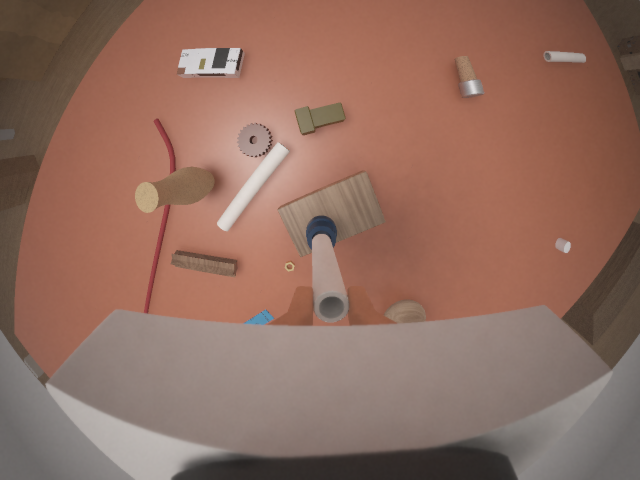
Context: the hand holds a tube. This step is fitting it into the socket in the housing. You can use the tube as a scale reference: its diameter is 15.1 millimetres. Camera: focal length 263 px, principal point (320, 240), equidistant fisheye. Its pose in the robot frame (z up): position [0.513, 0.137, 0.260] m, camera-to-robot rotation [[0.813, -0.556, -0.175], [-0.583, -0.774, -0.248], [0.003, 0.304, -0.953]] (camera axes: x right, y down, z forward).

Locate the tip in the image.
(321, 243)
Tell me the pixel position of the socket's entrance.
(321, 240)
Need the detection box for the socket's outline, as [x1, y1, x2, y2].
[311, 230, 331, 249]
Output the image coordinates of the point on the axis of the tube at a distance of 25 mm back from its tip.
(322, 252)
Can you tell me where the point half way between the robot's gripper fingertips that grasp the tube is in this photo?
(330, 298)
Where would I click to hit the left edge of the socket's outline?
(311, 240)
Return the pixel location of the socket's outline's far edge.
(321, 249)
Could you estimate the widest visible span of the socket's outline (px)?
20
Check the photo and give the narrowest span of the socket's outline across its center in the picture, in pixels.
19
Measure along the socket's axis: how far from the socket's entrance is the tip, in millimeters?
Unclear from this far: about 6 to 28 mm. A closer look would settle it.
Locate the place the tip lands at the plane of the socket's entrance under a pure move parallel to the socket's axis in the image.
(321, 237)
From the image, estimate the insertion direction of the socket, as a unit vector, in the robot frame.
[0.00, 0.00, -1.00]
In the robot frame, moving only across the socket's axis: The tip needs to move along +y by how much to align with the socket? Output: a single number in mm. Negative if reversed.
-1.8
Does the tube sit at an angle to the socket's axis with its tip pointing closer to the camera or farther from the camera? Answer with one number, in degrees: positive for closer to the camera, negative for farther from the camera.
-3
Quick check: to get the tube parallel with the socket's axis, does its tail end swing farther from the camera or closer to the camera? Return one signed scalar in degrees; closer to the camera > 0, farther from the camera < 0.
-3
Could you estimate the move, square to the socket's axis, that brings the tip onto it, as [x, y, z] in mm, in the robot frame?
[-0.9, -1.8, 0.0]
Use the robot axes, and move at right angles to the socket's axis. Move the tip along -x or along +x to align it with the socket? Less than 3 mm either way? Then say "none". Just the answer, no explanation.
none
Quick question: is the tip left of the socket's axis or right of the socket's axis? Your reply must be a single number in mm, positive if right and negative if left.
-0.2
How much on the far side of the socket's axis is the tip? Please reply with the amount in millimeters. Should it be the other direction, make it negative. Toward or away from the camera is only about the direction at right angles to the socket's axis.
-2.0
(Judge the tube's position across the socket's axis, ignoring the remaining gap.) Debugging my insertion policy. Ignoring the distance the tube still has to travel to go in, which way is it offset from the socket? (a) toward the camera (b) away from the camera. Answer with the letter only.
a
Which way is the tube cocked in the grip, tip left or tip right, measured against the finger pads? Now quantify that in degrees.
2 deg left
